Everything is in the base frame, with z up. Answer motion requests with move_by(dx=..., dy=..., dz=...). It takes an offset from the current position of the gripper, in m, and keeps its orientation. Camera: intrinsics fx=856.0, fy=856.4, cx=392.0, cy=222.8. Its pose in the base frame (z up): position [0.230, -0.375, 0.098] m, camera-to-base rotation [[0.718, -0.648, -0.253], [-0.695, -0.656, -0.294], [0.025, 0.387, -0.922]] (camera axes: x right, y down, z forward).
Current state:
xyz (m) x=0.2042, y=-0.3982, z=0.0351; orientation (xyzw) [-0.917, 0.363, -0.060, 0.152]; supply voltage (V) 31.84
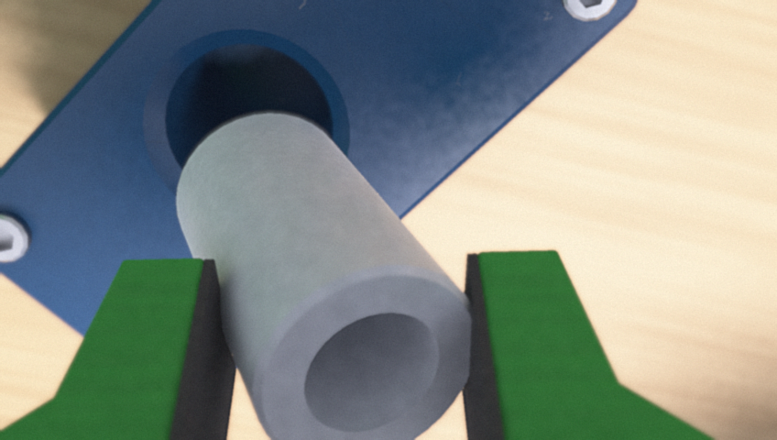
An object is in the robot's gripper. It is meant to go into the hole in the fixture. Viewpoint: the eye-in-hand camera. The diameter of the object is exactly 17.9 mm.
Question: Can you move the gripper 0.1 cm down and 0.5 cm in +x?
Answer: move_by(dx=0.0050, dy=0.0000, dz=-0.0010)
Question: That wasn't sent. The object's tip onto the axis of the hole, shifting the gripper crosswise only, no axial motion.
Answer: move_by(dx=0.0003, dy=0.0046, dz=0.0000)
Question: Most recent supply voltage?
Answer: 31.84 V
